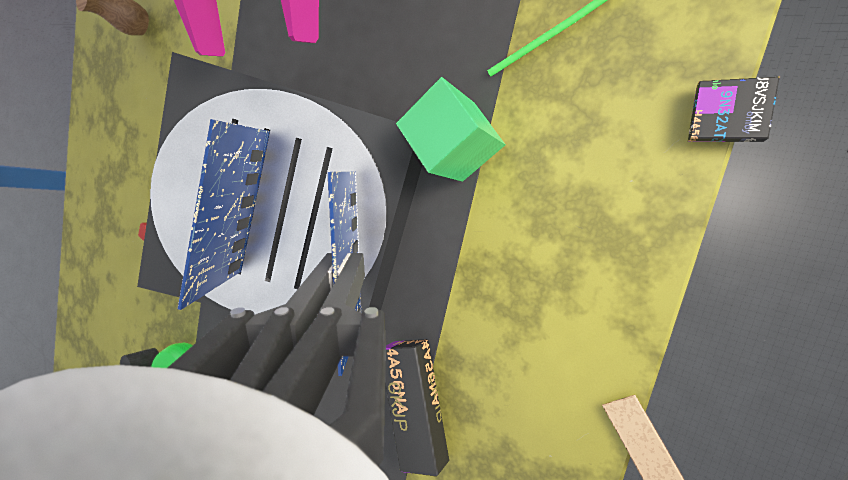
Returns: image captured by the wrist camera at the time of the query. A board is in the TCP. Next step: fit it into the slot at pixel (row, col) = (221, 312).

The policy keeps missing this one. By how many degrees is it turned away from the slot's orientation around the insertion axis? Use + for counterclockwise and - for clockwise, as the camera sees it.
17°
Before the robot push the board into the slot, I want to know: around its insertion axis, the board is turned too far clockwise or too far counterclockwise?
Too far counterclockwise
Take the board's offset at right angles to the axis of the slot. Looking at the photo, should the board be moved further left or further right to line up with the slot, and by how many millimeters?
Further left, 30 mm
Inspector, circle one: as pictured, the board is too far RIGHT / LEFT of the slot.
Right
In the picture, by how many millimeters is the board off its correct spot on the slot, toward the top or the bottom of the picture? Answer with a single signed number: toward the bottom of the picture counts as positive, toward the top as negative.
+15 mm
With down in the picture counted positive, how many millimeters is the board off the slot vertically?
15 mm
